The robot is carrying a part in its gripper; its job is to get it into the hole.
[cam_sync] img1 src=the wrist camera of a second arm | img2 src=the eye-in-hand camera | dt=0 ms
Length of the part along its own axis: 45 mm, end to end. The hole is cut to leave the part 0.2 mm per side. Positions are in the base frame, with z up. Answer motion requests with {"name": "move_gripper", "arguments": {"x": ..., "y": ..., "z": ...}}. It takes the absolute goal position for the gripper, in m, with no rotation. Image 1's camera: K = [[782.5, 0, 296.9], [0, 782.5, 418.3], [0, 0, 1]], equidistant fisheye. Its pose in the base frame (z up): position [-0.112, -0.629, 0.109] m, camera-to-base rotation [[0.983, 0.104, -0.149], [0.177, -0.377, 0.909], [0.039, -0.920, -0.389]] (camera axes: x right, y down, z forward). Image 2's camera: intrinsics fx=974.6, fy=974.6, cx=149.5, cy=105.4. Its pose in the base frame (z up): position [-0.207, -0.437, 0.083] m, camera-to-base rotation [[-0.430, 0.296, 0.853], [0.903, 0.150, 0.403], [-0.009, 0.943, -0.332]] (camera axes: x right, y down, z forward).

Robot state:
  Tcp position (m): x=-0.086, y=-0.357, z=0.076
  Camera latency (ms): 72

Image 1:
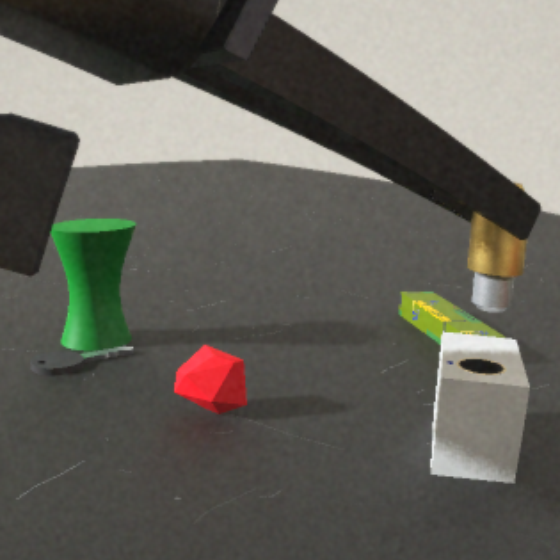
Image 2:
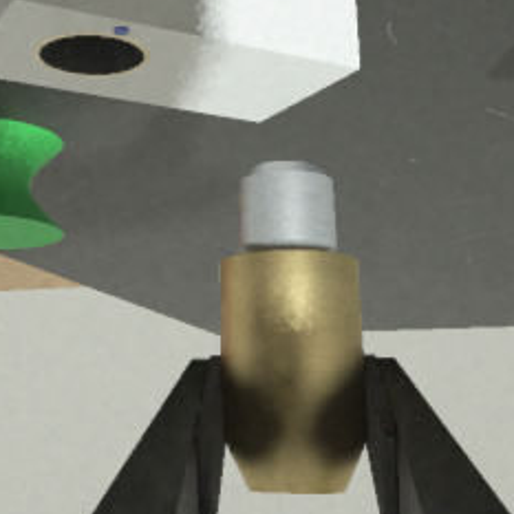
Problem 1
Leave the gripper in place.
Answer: {"name": "move_gripper", "arguments": {"x": -0.086, "y": -0.357, "z": 0.076}}
